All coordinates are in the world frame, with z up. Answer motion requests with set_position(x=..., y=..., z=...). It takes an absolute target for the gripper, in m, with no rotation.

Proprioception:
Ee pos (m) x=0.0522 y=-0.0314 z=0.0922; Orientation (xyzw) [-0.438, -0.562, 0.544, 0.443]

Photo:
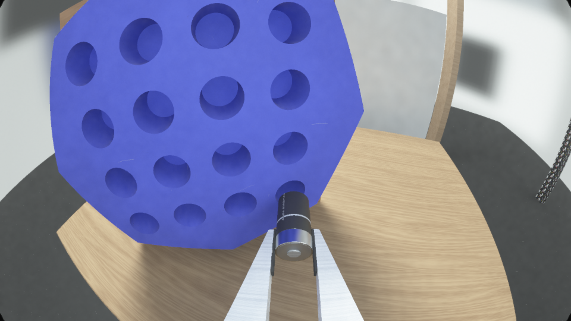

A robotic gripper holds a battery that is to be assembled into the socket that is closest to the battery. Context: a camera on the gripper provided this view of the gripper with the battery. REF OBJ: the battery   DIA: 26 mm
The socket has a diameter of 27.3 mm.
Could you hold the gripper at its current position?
set_position(x=0.0522, y=-0.0314, z=0.0922)
